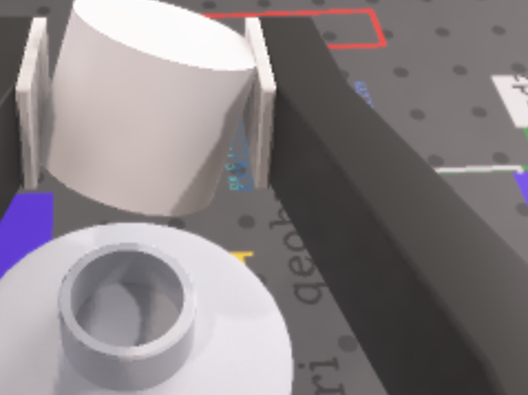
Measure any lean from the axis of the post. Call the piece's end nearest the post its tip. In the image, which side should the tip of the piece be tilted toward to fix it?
Right
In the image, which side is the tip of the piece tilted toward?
Left
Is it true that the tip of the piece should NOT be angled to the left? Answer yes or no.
yes
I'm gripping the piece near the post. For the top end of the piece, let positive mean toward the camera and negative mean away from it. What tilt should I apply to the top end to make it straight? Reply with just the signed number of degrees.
22
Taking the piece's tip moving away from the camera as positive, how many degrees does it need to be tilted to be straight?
22°
